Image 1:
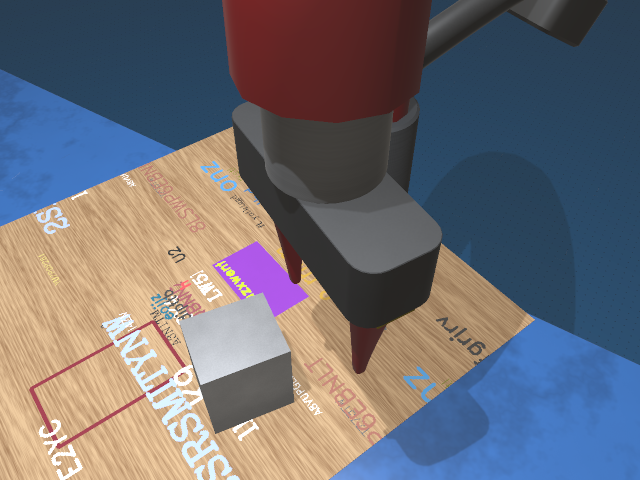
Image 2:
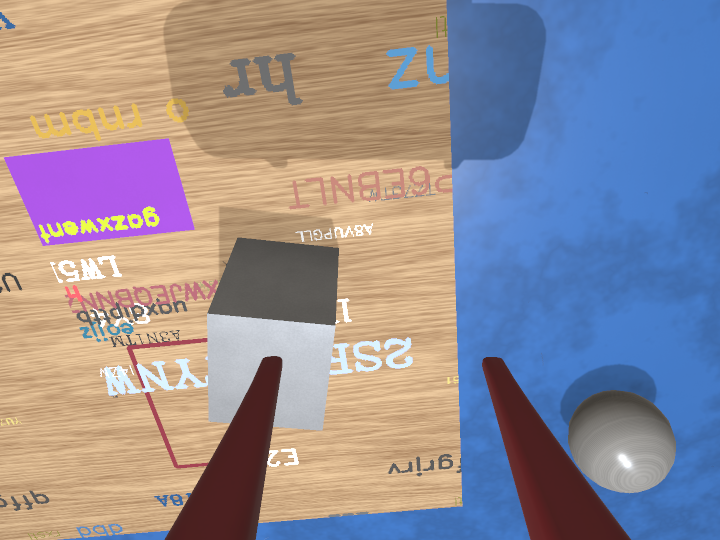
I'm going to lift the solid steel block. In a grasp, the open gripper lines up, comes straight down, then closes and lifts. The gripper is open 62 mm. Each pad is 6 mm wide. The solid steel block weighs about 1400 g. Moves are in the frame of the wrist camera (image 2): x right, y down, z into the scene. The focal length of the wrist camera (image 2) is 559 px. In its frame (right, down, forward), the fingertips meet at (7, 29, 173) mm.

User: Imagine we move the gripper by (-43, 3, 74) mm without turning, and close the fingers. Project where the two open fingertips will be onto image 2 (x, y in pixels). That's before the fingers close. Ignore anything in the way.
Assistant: (208, 342) and (349, 342)

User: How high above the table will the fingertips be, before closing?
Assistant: 42 mm

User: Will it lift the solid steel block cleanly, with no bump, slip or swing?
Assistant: Yes
